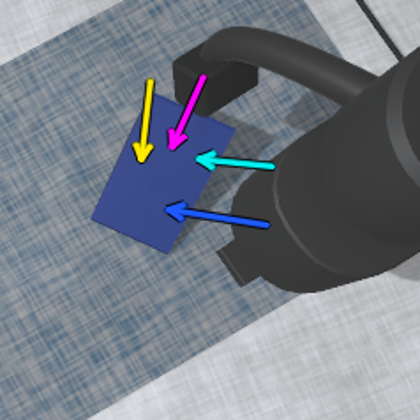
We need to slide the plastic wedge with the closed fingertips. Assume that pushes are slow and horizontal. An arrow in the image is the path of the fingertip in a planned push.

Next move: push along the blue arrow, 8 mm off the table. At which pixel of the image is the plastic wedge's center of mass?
[163, 164]

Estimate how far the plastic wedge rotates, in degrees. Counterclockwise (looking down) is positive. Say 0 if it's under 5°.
-28
